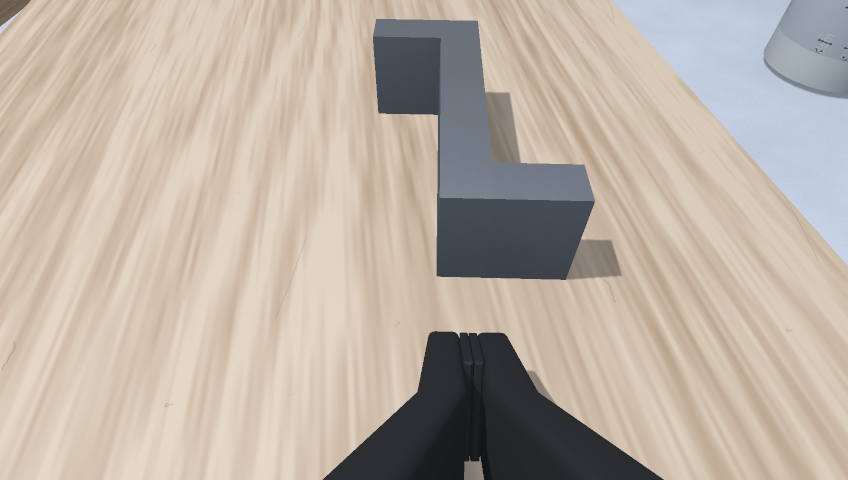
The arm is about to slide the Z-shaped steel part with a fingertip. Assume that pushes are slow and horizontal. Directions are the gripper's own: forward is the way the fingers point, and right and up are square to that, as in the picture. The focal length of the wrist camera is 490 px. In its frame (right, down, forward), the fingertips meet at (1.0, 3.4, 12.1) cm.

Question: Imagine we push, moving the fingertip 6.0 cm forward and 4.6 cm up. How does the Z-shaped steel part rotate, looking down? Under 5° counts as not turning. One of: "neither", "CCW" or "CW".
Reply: neither

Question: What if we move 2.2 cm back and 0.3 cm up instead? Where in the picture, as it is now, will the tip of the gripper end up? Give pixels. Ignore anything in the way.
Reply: (474, 415)
